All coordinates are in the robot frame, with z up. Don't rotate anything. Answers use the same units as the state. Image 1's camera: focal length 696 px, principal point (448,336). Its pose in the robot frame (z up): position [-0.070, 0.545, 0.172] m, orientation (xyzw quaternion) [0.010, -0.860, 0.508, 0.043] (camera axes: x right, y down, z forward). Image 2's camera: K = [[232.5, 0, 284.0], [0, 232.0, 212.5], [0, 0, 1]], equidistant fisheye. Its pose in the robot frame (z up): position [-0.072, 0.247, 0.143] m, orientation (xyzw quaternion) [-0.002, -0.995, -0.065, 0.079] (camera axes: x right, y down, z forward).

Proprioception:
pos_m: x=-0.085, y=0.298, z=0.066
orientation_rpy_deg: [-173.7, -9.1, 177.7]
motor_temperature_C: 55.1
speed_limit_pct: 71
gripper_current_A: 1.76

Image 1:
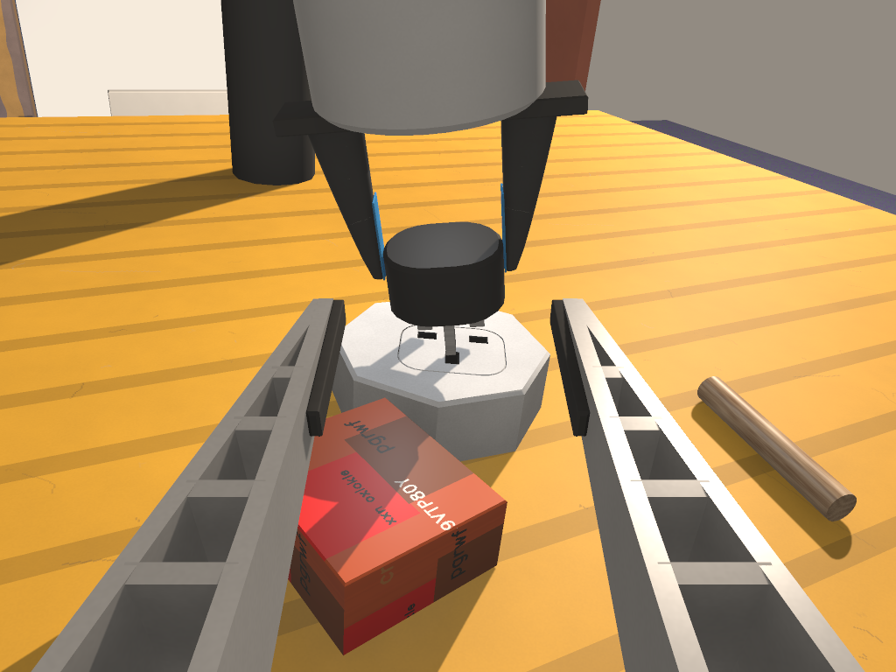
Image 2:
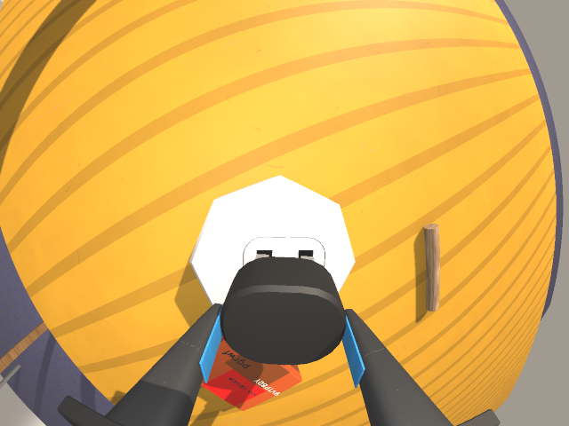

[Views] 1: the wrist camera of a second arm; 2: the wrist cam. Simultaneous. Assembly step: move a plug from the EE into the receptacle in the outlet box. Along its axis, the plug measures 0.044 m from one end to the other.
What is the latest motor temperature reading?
55.1 C

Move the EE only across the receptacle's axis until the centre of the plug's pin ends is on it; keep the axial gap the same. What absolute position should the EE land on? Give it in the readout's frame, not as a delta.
x=-0.086, y=0.298, z=0.066
